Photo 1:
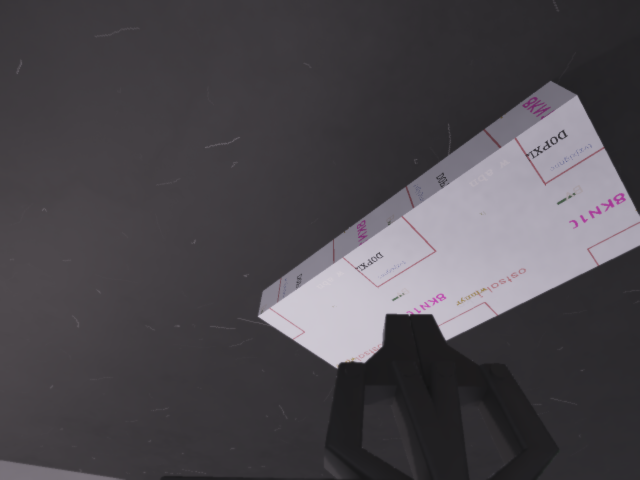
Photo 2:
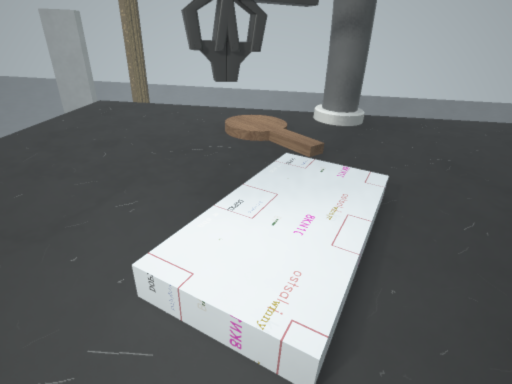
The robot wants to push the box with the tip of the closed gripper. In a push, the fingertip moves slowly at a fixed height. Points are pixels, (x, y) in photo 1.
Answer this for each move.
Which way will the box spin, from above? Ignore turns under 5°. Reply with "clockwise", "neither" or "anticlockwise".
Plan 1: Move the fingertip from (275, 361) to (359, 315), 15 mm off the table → neither
